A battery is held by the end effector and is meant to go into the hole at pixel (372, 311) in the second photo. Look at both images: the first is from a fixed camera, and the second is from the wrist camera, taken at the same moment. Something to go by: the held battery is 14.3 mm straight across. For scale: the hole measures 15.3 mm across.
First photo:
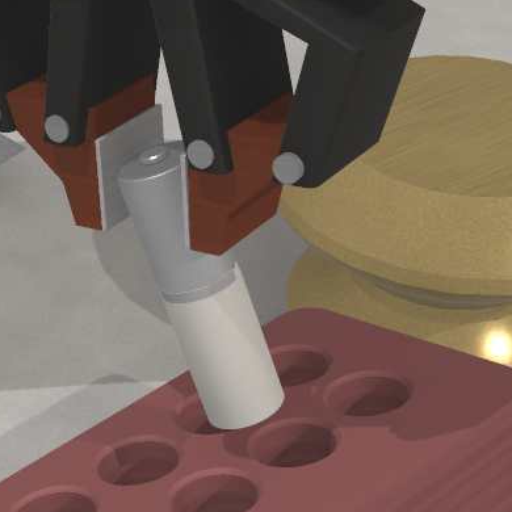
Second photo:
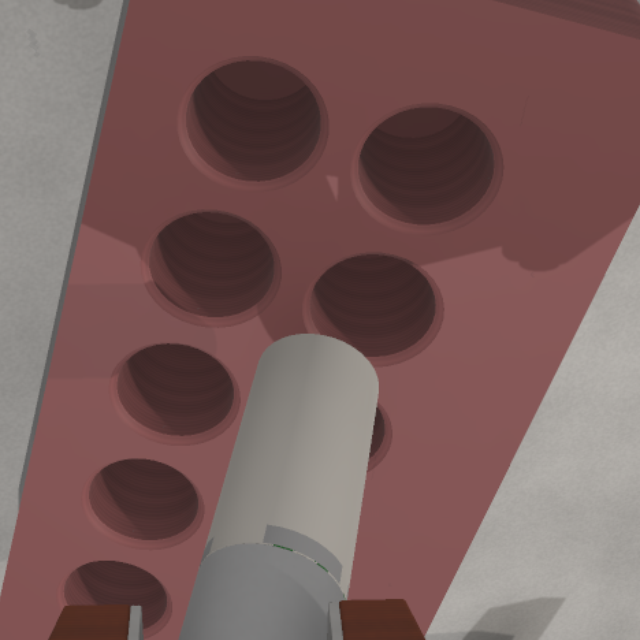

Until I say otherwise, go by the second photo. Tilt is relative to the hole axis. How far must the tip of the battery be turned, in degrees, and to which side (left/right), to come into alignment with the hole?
8 degrees, left

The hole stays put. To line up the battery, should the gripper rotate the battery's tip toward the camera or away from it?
Rotate the tip 5° away from the camera.

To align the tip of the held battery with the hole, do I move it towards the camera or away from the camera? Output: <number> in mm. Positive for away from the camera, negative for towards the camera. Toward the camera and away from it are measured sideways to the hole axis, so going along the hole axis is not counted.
-3.4
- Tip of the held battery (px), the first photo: (246, 408)
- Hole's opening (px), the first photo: (293, 441)
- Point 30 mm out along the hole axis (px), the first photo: (272, 293)
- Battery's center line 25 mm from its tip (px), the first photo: (202, 288)
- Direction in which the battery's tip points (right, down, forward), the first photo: [0.33, 0.83, 0.44]
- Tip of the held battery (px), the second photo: (318, 377)
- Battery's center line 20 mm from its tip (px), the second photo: (286, 519)
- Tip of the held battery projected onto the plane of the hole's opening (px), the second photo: (318, 334)
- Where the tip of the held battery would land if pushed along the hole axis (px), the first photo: (252, 446)
